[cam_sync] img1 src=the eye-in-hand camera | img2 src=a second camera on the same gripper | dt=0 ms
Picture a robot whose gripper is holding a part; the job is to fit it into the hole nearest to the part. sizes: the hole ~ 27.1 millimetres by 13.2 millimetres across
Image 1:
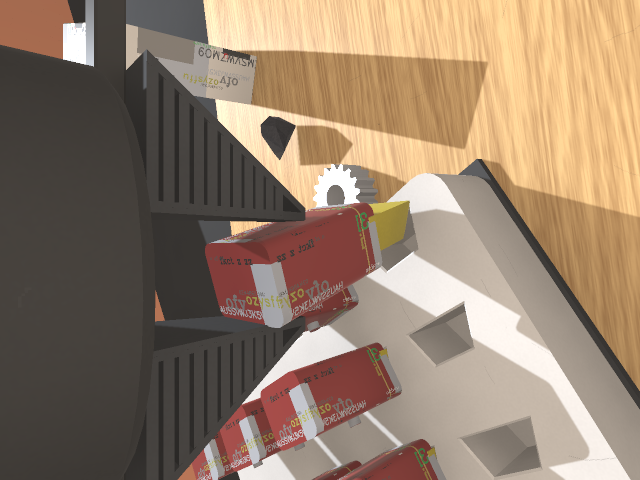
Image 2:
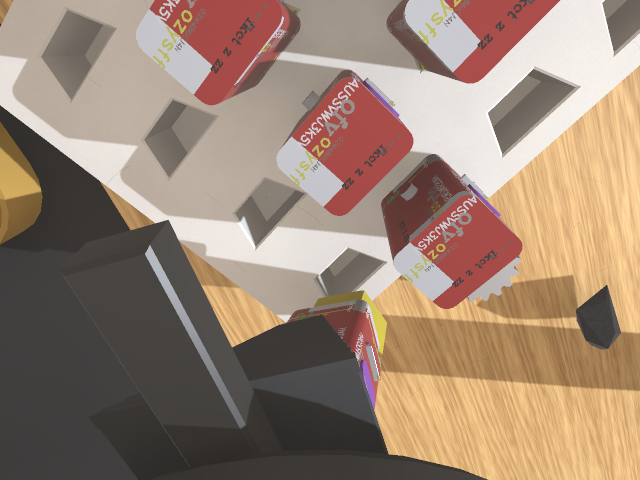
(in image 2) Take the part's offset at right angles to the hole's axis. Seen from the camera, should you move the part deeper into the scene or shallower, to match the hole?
Shallower
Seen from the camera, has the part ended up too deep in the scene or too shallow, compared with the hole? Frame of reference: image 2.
Too deep
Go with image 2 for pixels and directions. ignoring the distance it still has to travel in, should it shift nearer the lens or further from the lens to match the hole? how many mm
nearer the lens, 10 mm
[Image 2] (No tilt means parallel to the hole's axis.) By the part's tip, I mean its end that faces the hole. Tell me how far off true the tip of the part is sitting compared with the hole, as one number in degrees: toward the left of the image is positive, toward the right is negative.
-9°
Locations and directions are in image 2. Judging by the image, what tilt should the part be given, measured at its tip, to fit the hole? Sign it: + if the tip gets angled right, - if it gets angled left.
-9°
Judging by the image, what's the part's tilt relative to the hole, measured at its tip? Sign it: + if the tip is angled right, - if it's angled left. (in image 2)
9°
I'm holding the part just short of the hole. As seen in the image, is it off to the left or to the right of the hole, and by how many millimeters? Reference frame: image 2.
To the right, 1 mm
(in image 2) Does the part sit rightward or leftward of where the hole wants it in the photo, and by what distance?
Rightward, 1 mm
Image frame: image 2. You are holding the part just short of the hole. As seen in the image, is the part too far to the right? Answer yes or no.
Yes
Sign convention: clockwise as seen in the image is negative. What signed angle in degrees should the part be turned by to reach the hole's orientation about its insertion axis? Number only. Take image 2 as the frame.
32
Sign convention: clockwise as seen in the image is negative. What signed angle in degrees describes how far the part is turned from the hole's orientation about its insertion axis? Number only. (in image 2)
-32
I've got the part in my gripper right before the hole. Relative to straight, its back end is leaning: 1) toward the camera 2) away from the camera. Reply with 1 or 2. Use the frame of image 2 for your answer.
1
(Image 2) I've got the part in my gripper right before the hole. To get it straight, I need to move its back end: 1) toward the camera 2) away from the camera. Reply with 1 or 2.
2
